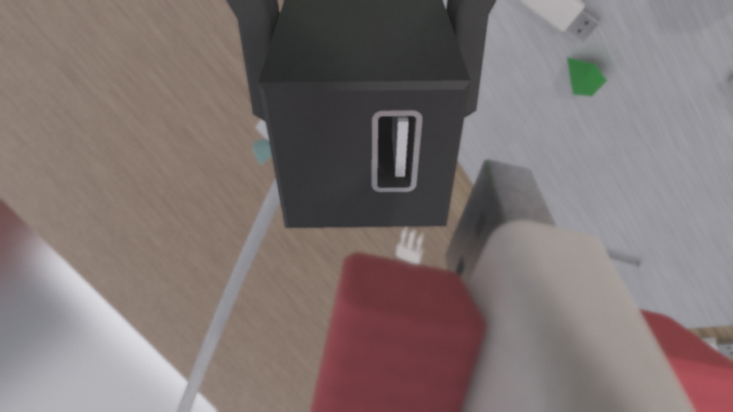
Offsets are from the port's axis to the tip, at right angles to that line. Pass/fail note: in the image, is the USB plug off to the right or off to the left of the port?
Off to the right

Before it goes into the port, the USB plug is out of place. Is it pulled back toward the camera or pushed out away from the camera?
Pulled back

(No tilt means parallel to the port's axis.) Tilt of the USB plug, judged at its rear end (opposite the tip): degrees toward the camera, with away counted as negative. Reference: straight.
10°

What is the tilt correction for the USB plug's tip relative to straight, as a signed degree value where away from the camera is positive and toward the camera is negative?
-10°

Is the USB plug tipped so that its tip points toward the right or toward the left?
Its tip points toward the right.

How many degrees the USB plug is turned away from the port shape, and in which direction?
12° clockwise

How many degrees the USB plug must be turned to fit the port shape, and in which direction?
12° counterclockwise

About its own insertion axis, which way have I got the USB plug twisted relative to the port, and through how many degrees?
Clockwise, through 12 degrees.
